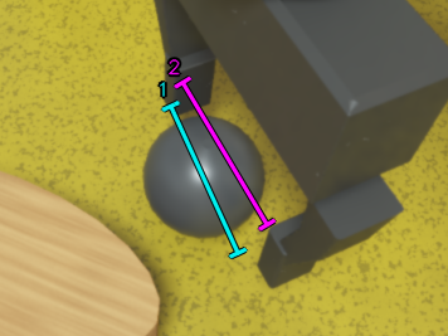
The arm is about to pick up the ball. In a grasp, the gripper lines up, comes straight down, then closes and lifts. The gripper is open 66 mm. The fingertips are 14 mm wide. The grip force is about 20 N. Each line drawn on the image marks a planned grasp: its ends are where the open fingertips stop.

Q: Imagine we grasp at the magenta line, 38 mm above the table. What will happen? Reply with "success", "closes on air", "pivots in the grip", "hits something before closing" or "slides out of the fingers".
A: slides out of the fingers
